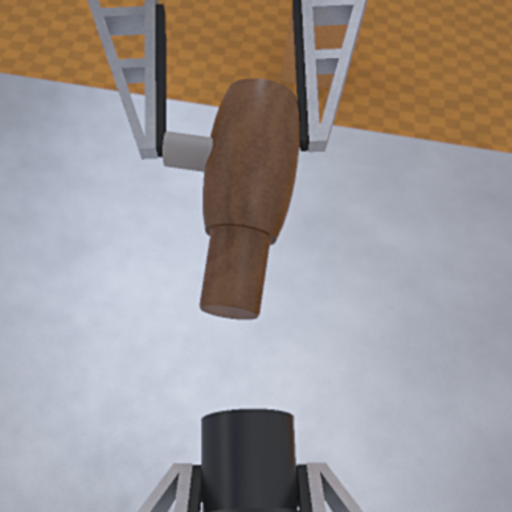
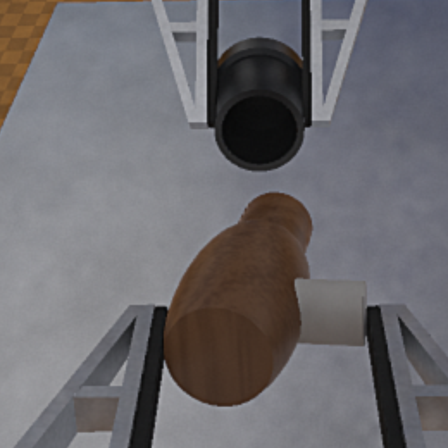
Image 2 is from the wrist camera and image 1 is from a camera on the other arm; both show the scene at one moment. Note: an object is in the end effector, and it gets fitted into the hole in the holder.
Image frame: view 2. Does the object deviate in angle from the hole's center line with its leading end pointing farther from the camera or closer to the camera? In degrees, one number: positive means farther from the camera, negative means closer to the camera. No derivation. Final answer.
7

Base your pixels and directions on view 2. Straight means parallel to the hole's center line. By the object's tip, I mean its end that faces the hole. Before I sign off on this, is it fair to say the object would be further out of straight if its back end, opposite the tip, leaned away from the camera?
No

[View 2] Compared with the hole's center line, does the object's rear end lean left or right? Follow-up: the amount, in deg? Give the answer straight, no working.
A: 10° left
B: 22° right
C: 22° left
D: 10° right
A

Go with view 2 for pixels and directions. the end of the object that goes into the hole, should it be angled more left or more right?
left

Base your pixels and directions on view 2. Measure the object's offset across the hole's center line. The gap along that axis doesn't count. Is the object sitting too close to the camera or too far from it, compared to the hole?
Too far
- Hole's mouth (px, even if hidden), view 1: x=247, y=418
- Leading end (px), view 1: x=229, y=312
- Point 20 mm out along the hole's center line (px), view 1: x=244, y=310
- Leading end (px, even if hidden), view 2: x=277, y=224
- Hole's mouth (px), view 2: x=259, y=131
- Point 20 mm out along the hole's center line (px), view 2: x=258, y=182
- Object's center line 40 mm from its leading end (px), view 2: x=225, y=341
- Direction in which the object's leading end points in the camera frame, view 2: [0.17, -0.33, 0.93]
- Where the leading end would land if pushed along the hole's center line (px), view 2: x=276, y=164
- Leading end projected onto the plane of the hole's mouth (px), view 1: x=231, y=427

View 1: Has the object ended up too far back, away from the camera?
Yes

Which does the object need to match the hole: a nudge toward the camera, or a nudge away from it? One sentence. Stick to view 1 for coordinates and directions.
It needs a nudge toward the camera.
